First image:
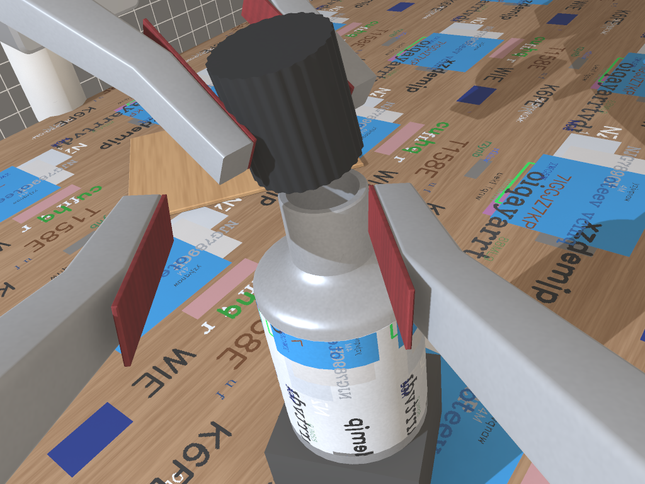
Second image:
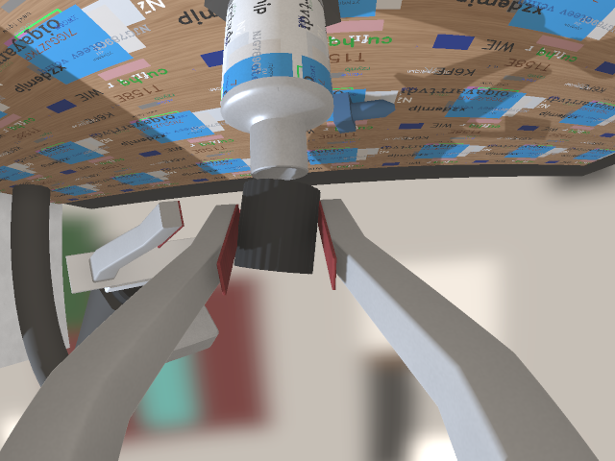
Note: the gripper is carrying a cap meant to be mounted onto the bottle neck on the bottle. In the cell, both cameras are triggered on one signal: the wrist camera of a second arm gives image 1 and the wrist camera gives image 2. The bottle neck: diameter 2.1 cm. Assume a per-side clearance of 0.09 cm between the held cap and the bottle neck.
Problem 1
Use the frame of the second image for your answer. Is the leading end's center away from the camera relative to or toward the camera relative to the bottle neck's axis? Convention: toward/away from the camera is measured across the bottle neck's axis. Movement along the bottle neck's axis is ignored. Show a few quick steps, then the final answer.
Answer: The second image: leading end at (282, 188), bottle neck at (279, 174)
The first image: leading end at (307, 156), bottle neck at (322, 188)
Let g be the gap along the axis, d the offset away from the second image's camera, and s the offset to the right in the second image
s ≈ 0.8 mm
In the second image it looks 5.0 mm out along the axis: 0.97 g + 0.25 d = 5.0
In the first image it looks 7.8 mm out along the axis: 0.85 g - 0.42 d + 0.32 s = 7.8
Solving: g = 6.4 mm, d = -4.9 mm
So: toward

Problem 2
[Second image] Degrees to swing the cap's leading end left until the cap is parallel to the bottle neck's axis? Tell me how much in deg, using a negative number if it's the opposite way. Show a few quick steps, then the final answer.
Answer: Leading end at (282, 188)
20 mm back along its center line: (275, 246)
If it were straight, that would be at (284, 247)
The difference has a component of 9.2 px left
At about 2.97 px/mm, that's 9.2 / 2.97 = 3.1 mm
Its back end leans asin(3.1 / 20) = 9° that way, so its leading end points right
So: 9

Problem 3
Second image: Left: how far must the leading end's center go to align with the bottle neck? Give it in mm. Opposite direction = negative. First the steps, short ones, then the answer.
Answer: Leading end at (282, 188), bottle neck at (279, 174)
Gap along the axis ≈ 6.5 mm
Pushed straight on, it lands at (281, 170)
Its miss has a component of 2.2 px right
Scale that way ≈ 2.82 px/mm
Offset = 2.2 / 2.82 = 0.8 mm
So: 0.8
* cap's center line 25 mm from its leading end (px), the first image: (272, 56)
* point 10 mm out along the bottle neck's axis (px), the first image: (316, 149)
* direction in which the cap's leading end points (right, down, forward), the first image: [0.26, 0.70, 0.66]
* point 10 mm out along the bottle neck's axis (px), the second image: (280, 201)
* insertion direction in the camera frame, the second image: [-0.05, -1.00, 0.08]
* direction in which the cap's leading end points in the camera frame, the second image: [0.10, -0.99, 0.10]
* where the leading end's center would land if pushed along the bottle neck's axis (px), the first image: (311, 180)
